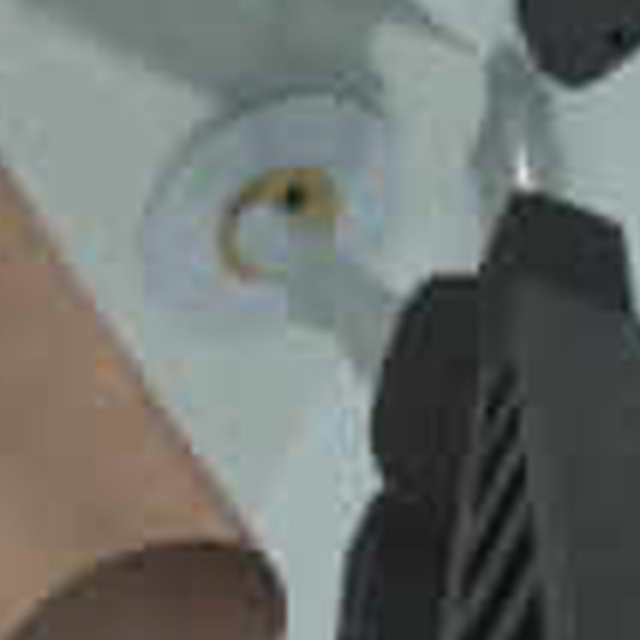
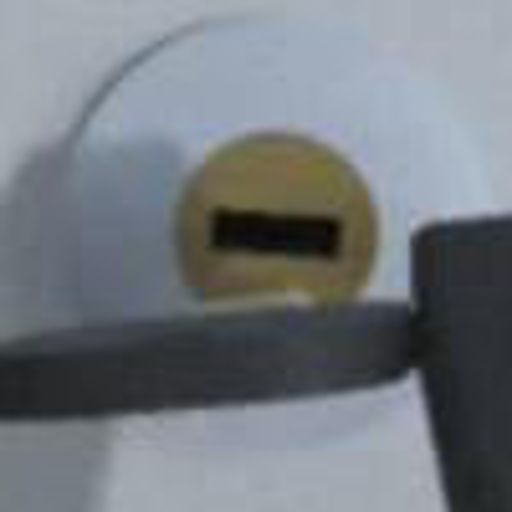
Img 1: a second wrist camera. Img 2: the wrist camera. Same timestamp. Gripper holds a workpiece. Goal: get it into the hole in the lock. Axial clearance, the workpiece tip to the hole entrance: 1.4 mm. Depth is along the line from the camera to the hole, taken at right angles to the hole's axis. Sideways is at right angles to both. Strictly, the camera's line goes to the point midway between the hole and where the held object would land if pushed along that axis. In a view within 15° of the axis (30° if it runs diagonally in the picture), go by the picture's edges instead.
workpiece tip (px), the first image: (244, 226)
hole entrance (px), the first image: (279, 223)
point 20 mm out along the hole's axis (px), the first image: (376, 333)
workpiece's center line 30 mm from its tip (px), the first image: (411, 364)
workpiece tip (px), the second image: (279, 309)
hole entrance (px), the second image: (275, 234)
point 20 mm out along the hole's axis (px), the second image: (281, 245)
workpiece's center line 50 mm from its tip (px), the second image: (168, 376)
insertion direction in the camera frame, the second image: [0.01, -0.02, 1.00]
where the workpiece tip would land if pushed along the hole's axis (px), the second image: (279, 307)
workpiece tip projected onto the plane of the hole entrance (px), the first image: (238, 219)
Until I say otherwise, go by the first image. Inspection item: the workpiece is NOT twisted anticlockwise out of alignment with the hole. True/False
False
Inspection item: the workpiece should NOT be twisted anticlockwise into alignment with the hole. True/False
True
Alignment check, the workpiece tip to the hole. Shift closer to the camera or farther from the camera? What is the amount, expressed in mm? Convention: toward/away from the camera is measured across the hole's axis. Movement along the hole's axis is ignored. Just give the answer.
farther, 4 mm
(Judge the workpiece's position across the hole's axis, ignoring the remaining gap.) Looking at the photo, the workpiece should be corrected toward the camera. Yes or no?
No
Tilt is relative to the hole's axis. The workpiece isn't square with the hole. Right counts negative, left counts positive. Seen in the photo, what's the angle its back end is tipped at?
-6°
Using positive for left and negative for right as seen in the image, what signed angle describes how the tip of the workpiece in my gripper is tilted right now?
6°
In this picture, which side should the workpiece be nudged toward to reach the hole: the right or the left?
It should be nudged toward the right.
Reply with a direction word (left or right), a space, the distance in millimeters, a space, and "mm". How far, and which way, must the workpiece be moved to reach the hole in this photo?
right 3 mm
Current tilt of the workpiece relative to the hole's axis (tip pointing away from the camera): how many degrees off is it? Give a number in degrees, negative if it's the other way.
+4
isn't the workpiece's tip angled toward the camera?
no
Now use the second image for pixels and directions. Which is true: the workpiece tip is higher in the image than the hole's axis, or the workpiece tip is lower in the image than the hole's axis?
lower
